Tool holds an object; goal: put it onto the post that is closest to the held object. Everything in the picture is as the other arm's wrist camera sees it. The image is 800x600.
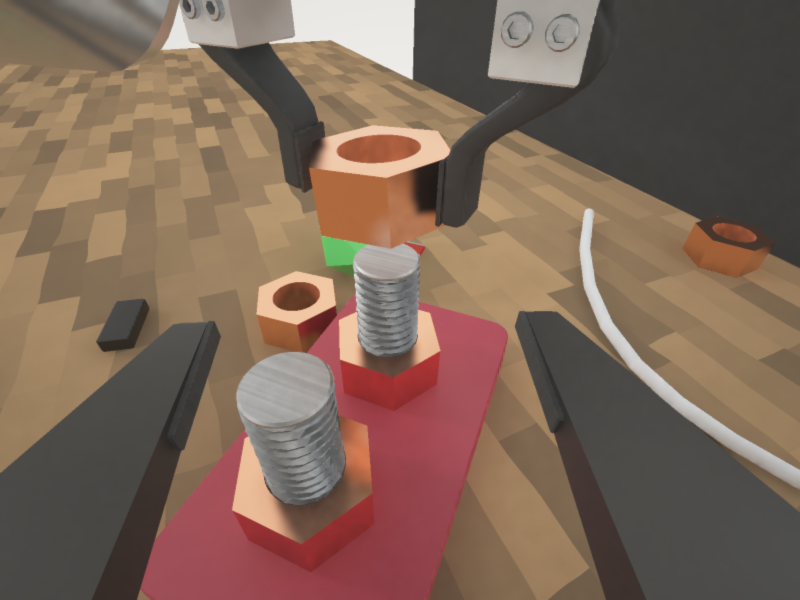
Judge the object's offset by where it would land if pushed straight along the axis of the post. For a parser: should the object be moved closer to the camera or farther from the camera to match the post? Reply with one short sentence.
It should be moved farther from the camera.
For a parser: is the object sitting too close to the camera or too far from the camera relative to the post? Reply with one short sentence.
It is too close to the camera.
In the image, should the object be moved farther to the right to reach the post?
Yes
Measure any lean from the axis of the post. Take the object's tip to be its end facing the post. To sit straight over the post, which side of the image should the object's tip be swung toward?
Left
